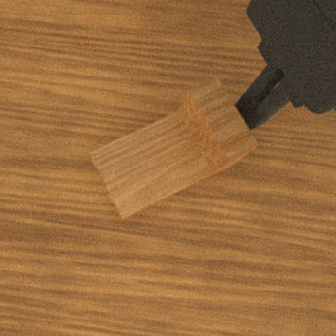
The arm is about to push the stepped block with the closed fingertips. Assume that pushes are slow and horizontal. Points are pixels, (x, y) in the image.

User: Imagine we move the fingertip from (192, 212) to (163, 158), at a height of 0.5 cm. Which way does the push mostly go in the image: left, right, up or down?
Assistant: up

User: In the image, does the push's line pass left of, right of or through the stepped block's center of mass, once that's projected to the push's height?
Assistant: Left of it

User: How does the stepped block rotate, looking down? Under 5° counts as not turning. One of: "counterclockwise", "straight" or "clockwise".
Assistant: clockwise
